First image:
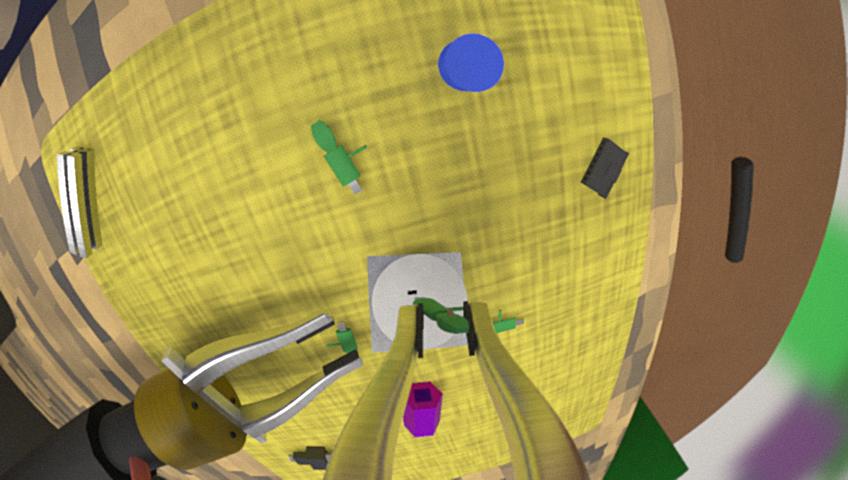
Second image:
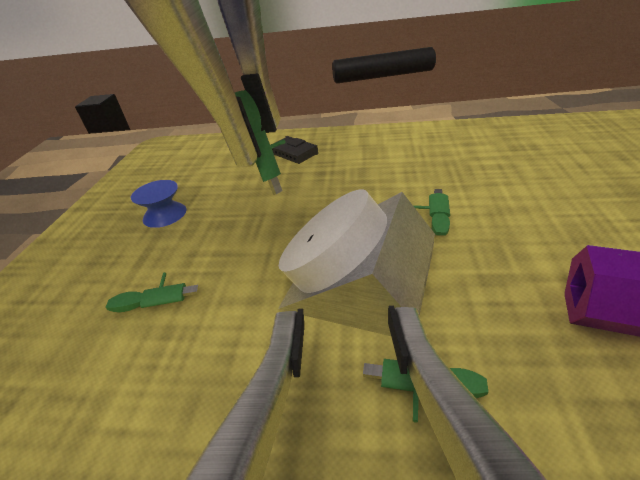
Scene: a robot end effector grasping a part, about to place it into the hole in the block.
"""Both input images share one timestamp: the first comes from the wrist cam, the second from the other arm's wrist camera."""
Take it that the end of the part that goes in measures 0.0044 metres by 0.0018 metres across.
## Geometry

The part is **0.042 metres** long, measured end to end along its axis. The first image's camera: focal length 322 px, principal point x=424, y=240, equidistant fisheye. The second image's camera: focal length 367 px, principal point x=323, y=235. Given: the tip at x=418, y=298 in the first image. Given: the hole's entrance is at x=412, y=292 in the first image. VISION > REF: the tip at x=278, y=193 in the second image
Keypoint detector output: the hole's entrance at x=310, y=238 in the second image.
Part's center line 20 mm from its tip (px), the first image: x=436, y=311
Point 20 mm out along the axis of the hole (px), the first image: x=416, y=291
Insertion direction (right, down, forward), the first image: [-0.13, 0.19, 0.97]
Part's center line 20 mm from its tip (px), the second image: x=260, y=146
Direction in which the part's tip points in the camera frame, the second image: [0.32, 0.90, 0.30]
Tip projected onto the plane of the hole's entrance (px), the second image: x=316, y=234
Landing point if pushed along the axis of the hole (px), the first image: x=413, y=299

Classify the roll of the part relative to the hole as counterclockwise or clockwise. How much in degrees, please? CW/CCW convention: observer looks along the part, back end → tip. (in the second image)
Unclear from this view: somewhere between 25.0° clockwise and 4.0° counterclockwise. A closer look or another angle would help.

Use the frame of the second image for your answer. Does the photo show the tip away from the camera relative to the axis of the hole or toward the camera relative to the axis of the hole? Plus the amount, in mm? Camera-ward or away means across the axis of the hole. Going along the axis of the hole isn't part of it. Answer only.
Toward, 2 mm

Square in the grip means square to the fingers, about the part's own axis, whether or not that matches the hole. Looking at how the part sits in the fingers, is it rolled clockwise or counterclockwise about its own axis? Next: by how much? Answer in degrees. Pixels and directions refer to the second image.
Hard to tell from this view: somewhere between 27.0° clockwise and 1.0° counterclockwise. I'd look again from closer, or from another side.

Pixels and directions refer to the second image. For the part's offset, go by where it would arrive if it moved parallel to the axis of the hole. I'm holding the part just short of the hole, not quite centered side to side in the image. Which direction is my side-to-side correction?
Leftward.

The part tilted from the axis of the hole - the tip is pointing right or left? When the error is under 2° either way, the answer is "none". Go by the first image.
Left

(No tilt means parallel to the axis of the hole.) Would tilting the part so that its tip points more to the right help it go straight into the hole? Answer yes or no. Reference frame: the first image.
yes
